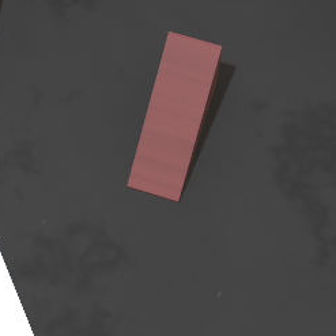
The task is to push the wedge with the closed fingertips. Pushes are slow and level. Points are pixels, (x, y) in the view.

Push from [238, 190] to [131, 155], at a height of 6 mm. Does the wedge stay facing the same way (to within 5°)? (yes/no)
no
